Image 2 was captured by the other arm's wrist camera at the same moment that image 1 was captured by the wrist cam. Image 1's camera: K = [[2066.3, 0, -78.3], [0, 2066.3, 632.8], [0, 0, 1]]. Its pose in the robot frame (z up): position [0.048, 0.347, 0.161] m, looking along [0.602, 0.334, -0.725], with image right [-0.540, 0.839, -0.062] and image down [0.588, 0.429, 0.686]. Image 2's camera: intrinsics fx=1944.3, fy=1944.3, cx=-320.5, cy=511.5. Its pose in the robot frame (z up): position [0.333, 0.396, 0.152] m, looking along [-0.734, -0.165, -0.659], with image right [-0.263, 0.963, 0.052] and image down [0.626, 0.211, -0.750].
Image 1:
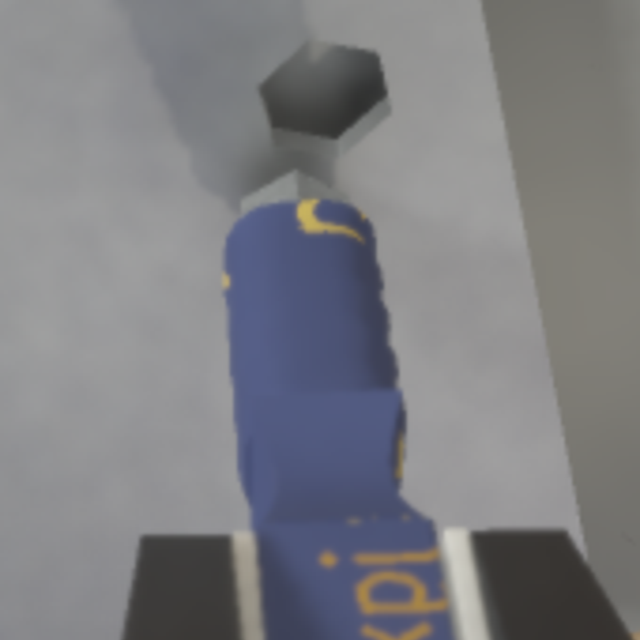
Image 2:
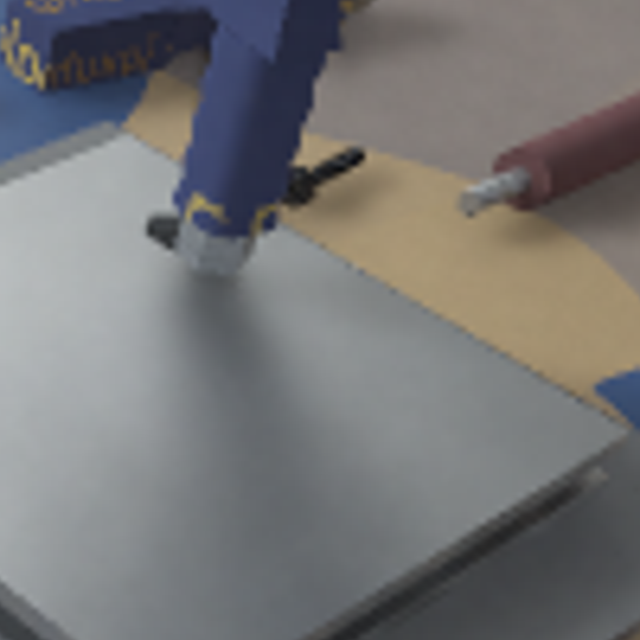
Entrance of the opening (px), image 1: [325, 99]
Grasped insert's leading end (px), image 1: [293, 221]
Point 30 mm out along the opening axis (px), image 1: [360, 321]
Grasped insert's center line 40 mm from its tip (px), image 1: [333, 547]
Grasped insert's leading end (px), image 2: [212, 255]
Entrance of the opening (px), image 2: [182, 232]
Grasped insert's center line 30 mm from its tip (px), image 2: [270, 43]
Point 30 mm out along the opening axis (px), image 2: [236, 25]
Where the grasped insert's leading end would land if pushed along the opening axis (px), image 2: [207, 273]
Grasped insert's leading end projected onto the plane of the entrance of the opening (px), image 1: [291, 203]
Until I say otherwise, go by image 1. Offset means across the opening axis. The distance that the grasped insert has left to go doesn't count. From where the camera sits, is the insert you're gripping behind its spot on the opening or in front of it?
Behind
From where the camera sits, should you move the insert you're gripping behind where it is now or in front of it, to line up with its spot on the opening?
In front
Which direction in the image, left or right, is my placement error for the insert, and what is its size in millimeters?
Left, 4 mm
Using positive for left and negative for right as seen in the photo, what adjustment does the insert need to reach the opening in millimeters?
-4 mm
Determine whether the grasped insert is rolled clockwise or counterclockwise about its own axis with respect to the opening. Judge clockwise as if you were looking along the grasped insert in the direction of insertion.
Clockwise
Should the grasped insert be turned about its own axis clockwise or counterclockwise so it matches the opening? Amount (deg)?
Counterclockwise, 14°
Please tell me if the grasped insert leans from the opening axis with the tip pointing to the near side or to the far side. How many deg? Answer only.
0°
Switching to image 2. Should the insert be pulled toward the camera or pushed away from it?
pushed
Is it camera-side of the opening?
Yes.
